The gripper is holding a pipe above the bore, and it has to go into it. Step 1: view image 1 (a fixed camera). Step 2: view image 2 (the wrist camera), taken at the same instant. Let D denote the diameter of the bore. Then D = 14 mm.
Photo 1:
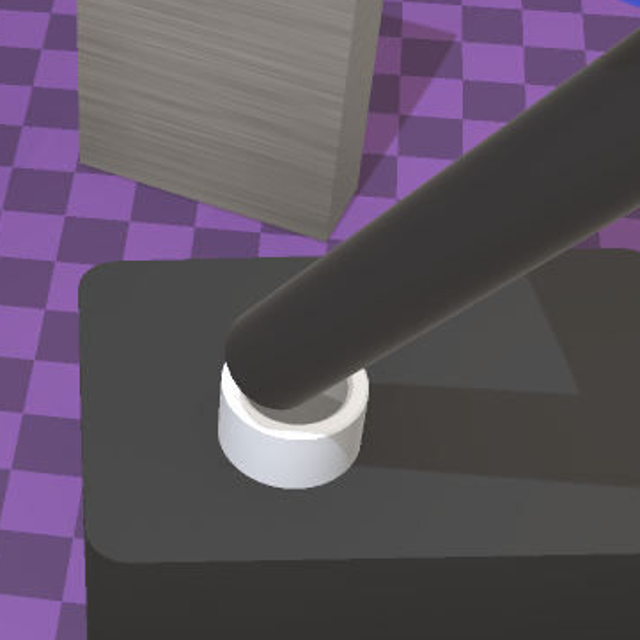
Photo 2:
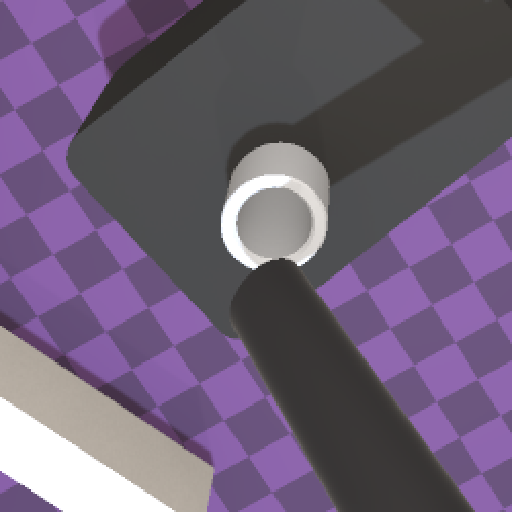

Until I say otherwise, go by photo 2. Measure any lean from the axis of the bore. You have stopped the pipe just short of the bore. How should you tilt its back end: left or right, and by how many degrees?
Left, 31°

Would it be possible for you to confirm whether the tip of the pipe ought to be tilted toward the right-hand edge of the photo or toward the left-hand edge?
It ought to be tilted toward the right-hand edge.

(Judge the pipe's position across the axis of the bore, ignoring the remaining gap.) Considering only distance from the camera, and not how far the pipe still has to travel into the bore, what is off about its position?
It is too far from the camera

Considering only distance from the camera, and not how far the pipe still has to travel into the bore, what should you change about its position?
Move it closer to the camera
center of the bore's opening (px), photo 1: (295, 380)
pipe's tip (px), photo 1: (273, 358)
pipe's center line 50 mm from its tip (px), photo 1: (504, 208)
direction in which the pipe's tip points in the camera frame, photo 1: [-0.33, 0.33, 0.89]
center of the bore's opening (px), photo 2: (273, 225)
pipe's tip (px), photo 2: (267, 297)
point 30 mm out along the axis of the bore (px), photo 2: (252, 361)
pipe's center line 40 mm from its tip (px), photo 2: (396, 498)
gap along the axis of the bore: 10 mm
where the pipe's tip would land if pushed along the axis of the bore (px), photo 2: (273, 256)
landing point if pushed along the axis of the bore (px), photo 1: (268, 408)

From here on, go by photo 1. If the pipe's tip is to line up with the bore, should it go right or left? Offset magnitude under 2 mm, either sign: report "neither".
right

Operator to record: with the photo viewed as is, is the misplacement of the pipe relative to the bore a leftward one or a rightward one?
Leftward

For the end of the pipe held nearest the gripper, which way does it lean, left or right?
right

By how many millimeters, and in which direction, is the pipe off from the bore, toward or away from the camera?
5 mm toward the camera
